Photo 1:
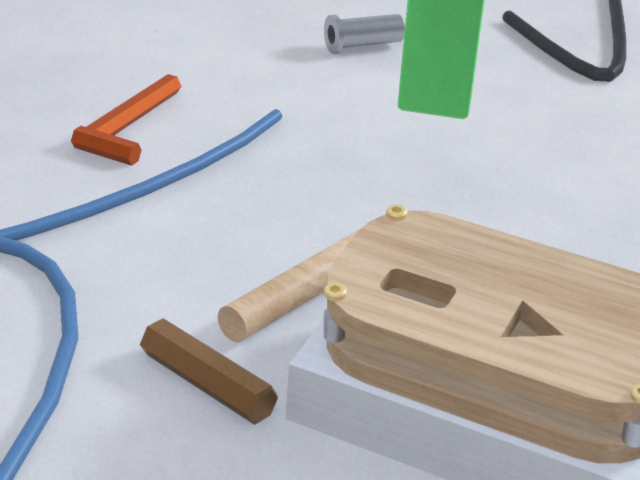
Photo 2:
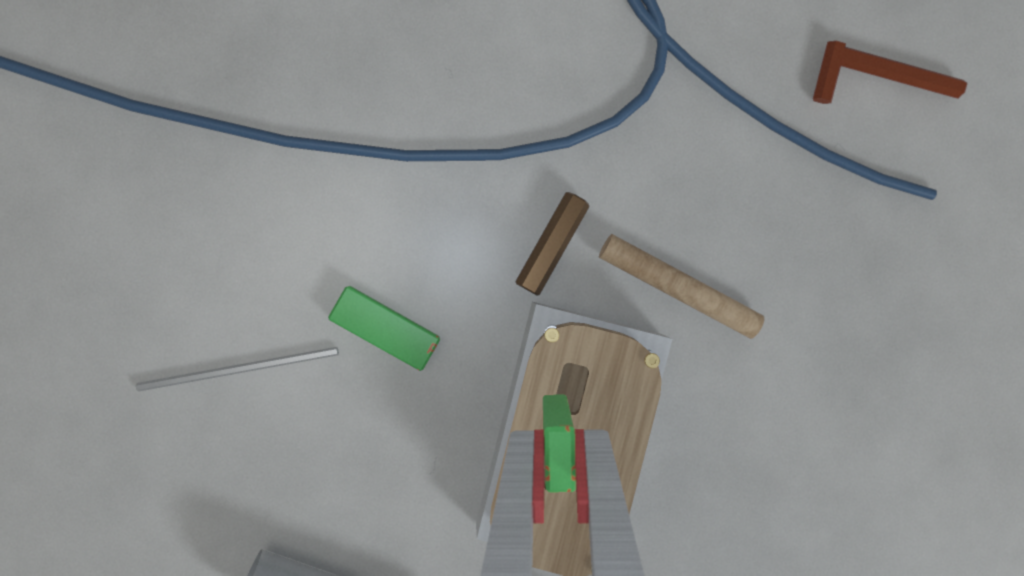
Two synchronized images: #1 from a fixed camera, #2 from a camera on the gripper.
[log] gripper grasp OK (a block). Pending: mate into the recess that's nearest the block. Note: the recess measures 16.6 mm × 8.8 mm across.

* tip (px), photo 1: (433, 109)
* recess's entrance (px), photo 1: (417, 288)
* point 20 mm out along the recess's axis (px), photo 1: (423, 217)
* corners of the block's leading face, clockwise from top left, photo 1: (404, 99), (465, 107), (463, 119), (401, 110)
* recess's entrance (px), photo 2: (571, 388)
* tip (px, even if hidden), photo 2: (555, 420)
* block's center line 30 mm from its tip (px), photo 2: (558, 449)
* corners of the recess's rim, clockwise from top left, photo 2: (564, 361), (590, 367), (578, 416), (552, 409)
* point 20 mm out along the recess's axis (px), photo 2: (572, 398)
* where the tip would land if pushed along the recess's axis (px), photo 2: (555, 392)
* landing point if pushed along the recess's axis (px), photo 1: (419, 303)
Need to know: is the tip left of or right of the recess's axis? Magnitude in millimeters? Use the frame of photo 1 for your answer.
right, 1 mm
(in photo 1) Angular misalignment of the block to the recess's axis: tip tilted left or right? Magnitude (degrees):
left, 2 deg
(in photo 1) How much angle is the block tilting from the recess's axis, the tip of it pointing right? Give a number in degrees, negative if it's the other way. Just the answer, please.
-2
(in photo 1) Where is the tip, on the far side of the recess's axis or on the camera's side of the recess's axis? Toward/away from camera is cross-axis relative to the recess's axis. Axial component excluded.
camera's side
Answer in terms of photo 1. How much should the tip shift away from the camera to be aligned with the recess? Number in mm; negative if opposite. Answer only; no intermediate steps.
5
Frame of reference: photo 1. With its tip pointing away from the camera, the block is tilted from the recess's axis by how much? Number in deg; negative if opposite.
-1
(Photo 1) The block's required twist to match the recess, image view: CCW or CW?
CW
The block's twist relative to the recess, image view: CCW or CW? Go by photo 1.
CCW
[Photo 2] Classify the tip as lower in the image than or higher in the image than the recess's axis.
lower
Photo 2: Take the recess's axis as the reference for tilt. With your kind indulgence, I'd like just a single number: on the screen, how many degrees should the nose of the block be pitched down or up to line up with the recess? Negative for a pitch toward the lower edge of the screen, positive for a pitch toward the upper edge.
-2°
